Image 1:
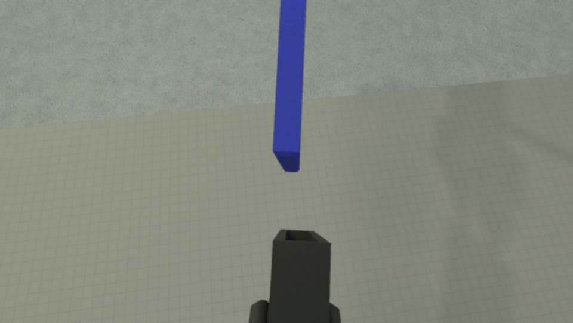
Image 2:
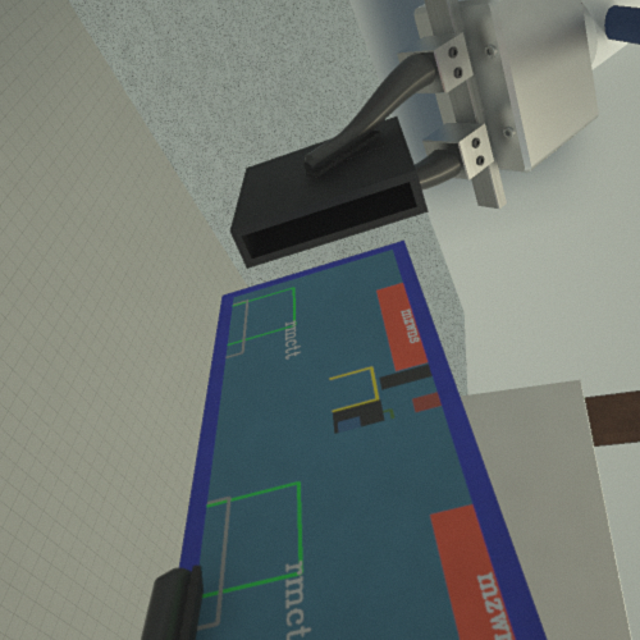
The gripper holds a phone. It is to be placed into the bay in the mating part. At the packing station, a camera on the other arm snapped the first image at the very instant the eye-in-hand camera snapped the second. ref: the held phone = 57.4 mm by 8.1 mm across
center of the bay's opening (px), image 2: (327, 221)
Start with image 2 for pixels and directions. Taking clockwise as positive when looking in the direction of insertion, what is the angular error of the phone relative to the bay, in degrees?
1.6°
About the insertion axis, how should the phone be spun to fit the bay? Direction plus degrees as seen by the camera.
CCW 1.6°
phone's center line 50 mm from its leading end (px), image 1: (294, 46)
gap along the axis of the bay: 25.8 mm
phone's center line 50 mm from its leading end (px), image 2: (323, 377)
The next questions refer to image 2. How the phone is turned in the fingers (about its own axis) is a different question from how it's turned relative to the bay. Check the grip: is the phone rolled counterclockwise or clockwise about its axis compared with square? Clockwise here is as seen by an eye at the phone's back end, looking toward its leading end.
counterclockwise
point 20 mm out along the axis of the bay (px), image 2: (328, 249)
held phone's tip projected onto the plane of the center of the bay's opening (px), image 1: (285, 232)
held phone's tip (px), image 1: (288, 166)
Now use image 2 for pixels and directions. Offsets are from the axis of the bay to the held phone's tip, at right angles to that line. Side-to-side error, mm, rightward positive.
-4.2 mm
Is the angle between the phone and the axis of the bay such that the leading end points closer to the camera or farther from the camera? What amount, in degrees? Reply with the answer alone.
farther, 0.7°
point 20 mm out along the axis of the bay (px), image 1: (301, 179)
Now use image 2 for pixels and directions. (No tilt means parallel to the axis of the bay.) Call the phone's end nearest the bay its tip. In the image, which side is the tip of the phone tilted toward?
Left
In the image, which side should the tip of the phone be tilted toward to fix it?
Right
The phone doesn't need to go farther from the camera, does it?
No, it doesn't.
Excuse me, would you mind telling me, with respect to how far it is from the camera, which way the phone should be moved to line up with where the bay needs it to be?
Nearer the camera
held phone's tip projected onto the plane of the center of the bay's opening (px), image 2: (315, 239)
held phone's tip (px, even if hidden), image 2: (315, 277)
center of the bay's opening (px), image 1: (298, 234)
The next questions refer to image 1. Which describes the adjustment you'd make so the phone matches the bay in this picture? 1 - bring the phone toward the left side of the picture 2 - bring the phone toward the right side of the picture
2
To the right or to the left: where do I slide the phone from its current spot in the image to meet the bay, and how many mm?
To the right, 4.9 mm
